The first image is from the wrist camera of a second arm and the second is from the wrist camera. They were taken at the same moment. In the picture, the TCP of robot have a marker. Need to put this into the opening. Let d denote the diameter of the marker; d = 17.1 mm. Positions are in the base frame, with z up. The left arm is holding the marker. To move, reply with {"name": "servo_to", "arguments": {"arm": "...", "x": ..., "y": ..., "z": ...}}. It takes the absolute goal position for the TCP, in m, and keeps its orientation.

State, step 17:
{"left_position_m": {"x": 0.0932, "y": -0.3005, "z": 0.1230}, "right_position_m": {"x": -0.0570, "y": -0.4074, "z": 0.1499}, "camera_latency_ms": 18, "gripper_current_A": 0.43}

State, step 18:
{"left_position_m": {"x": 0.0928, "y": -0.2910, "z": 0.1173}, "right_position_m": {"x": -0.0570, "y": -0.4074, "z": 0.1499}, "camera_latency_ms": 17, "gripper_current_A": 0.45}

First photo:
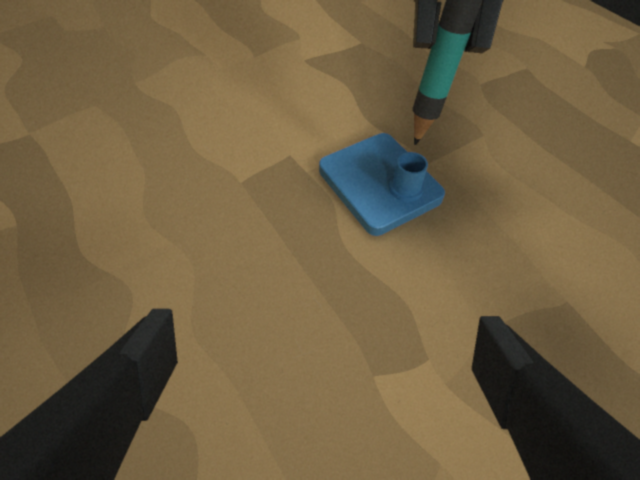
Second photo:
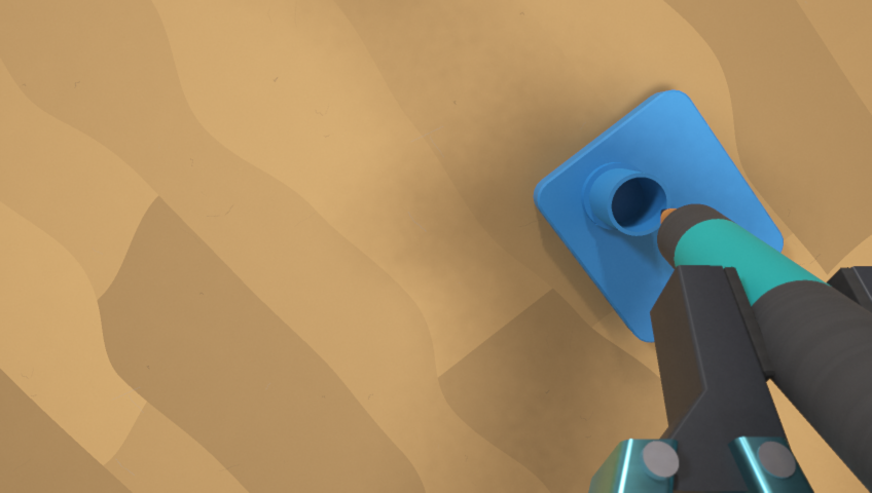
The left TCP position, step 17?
{"x": 0.0932, "y": -0.3005, "z": 0.1230}

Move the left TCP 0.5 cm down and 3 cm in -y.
{"name": "servo_to", "arguments": {"arm": "left", "x": 0.0928, "y": -0.3210, "z": 0.1123}}
